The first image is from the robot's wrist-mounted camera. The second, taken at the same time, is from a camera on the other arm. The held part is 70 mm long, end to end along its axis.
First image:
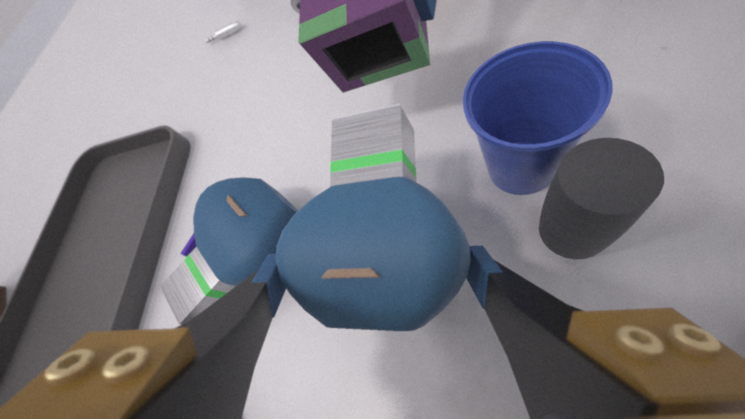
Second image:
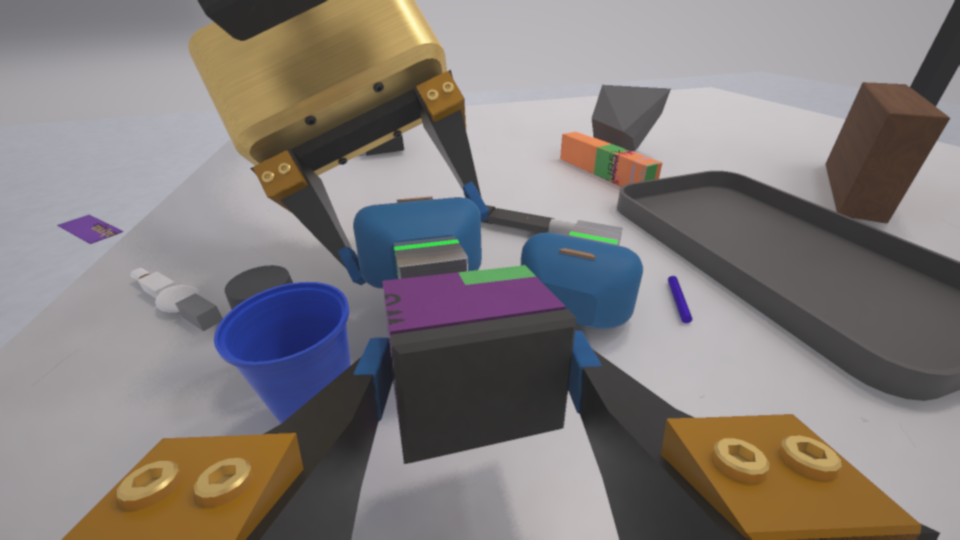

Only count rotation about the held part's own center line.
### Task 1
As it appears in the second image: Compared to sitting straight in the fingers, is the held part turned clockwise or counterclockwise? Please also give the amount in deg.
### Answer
clockwise, 21.8 degrees
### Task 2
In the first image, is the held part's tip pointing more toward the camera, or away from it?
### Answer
away
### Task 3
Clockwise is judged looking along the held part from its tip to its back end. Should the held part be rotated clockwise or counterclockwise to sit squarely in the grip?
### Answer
counterclockwise
